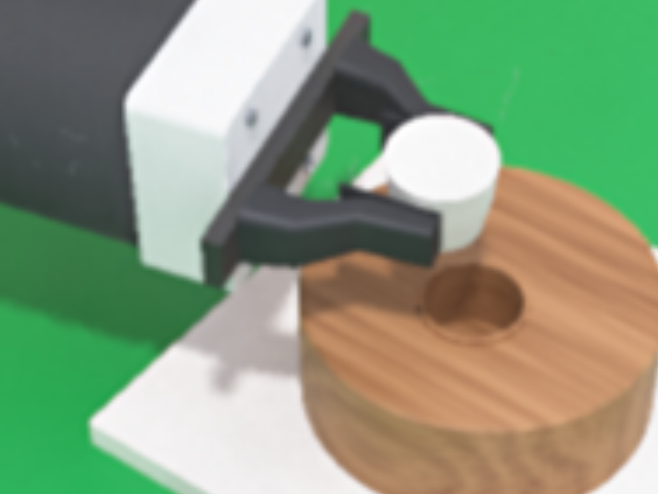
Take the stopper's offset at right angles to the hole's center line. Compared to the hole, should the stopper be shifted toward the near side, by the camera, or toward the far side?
Toward the near side, 6.8 mm.

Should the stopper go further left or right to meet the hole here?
right
